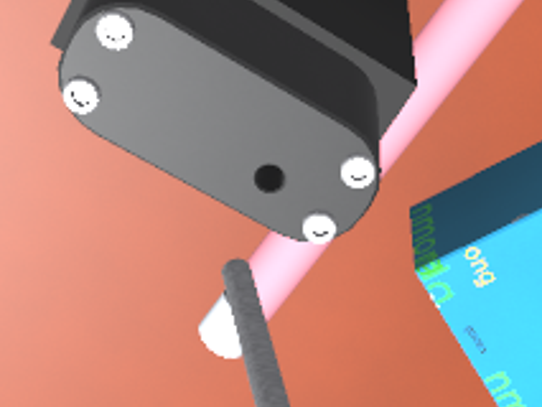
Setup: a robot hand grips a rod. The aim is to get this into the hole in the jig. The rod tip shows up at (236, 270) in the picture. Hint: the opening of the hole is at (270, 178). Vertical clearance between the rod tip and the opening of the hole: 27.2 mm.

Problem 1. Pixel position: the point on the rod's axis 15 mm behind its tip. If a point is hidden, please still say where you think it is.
(253, 333)
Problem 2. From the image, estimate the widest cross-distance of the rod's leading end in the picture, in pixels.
30 px
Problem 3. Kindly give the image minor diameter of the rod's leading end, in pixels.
24 px
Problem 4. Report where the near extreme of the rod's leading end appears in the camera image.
(237, 257)
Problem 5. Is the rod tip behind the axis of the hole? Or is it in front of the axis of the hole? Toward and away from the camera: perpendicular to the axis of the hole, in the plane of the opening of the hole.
behind
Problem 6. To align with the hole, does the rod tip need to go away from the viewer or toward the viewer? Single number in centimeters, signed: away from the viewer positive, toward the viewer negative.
-0.16
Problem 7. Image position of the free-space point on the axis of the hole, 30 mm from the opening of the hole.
(259, 273)
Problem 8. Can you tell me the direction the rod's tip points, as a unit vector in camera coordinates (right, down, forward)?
[-0.22, -0.67, 0.71]
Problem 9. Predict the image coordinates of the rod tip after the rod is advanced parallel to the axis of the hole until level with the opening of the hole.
(247, 184)
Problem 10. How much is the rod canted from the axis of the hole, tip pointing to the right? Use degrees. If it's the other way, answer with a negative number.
-13
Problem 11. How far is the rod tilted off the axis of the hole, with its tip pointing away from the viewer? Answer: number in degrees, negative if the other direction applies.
-3
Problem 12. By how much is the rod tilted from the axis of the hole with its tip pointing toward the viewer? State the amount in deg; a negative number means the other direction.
3
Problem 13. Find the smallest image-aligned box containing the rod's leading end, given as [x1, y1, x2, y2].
[221, 257, 250, 282]
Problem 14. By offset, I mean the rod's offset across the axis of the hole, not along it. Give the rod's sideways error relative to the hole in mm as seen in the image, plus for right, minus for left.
-3.4 mm
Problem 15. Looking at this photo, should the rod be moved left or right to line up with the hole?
It should be moved right.
